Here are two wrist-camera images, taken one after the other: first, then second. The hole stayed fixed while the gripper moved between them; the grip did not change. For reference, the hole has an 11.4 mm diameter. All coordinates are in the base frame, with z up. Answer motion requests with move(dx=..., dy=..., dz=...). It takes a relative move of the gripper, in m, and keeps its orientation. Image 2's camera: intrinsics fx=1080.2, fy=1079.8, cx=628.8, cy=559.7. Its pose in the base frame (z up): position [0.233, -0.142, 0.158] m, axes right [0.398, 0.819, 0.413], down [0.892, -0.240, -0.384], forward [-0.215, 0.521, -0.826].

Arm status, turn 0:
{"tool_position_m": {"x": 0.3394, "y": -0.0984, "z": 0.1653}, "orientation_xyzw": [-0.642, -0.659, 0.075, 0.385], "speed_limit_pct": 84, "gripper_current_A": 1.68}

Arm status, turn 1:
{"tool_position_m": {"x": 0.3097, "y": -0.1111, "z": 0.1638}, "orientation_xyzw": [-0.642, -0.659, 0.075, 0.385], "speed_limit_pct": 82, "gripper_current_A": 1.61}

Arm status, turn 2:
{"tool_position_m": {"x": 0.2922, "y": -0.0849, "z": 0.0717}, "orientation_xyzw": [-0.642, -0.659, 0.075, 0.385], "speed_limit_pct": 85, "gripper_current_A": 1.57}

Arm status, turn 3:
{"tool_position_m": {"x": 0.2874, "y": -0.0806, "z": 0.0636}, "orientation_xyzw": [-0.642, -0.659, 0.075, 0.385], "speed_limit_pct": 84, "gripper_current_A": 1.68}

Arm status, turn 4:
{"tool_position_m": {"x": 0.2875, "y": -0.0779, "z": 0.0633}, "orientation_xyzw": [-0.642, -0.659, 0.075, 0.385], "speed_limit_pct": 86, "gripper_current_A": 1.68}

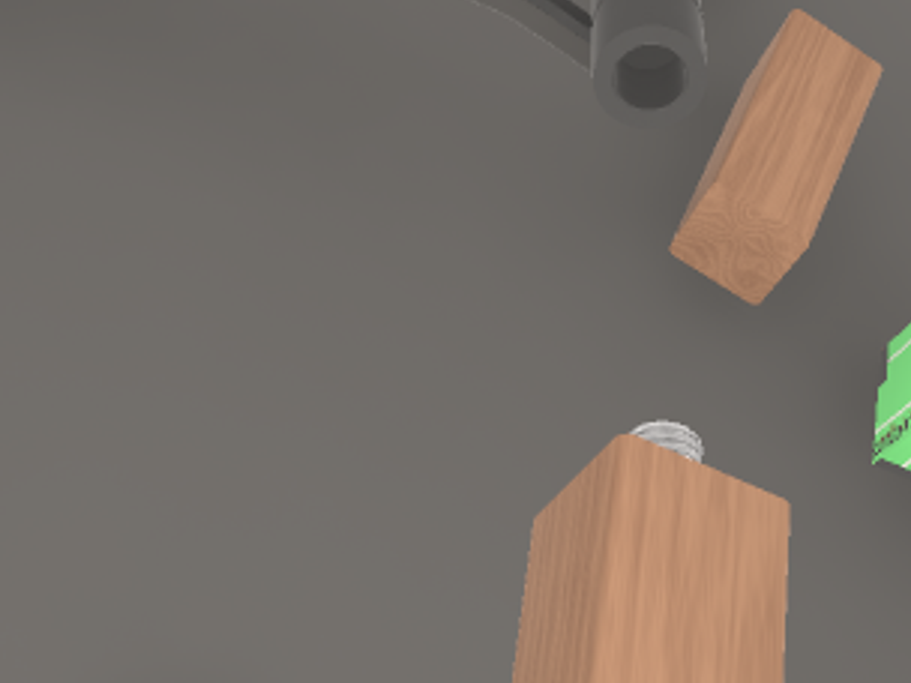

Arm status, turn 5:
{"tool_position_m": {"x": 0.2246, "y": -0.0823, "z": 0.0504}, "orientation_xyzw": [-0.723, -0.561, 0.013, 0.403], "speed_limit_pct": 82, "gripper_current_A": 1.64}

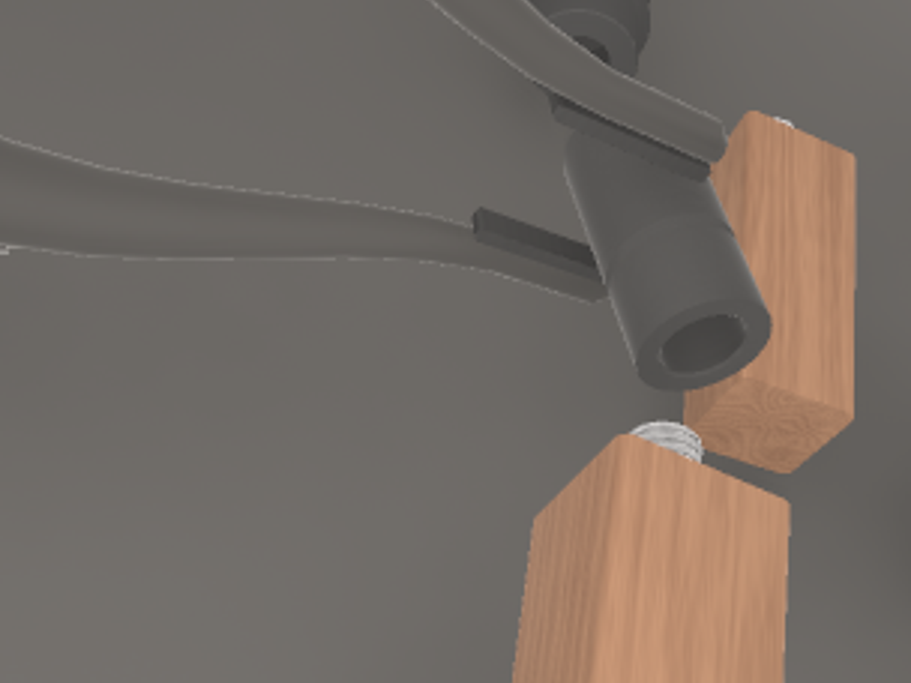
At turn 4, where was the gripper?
{"x": 0.2875, "y": -0.0779, "z": 0.0633}
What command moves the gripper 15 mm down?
move(dx=0.0000, dy=0.0000, dz=-0.0150)
